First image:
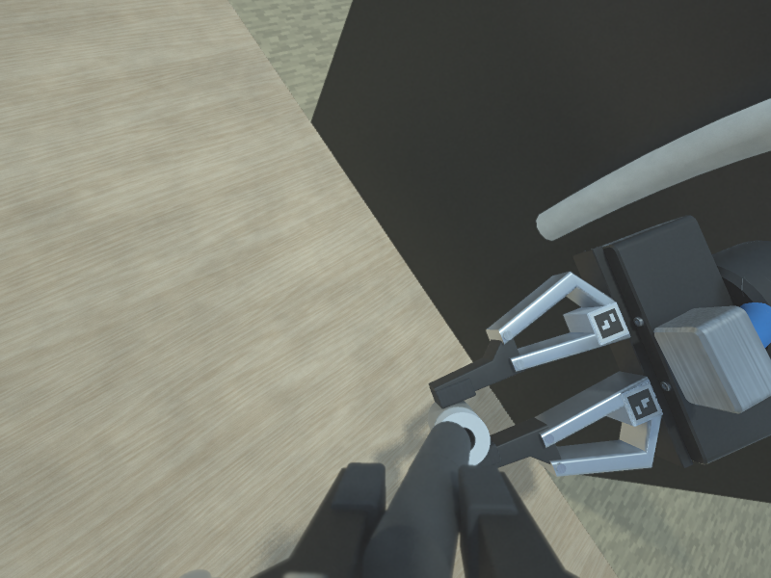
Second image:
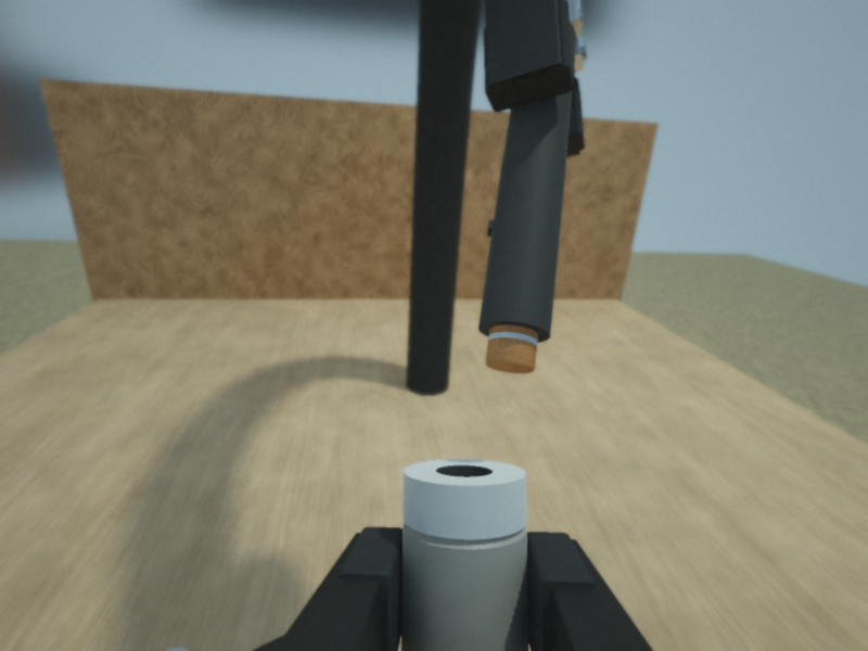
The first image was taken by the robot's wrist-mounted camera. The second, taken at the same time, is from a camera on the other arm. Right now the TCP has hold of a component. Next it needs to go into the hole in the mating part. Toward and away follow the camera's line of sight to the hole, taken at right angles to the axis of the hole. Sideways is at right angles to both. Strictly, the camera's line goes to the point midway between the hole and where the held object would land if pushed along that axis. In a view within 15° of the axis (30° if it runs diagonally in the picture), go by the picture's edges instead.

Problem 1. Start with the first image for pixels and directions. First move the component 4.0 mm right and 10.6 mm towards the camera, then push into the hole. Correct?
No. That move goes the wrong way. Swing the component's back end 10° right and 10° away from the camera, pivoting on its tip. Shift the component 4.0 mm right and 10.6 mm away from the camera. Then slide it straight in.
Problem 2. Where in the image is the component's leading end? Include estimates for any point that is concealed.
(450, 438)
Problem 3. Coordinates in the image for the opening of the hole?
(462, 440)
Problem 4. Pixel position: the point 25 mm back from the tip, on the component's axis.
(444, 455)
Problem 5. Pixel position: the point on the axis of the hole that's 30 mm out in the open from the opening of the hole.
(477, 465)
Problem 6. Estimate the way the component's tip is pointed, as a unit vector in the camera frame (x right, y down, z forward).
[0.24, 0.13, 0.96]
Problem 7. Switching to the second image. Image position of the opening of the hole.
(464, 470)
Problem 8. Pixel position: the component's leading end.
(509, 367)
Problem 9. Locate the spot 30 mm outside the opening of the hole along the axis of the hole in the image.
(464, 324)
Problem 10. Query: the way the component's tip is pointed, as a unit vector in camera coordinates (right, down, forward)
[-0.16, 0.94, -0.29]
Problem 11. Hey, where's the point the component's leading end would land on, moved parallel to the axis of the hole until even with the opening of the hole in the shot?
(510, 466)
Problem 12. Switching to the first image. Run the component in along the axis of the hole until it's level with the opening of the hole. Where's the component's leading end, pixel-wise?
(443, 423)
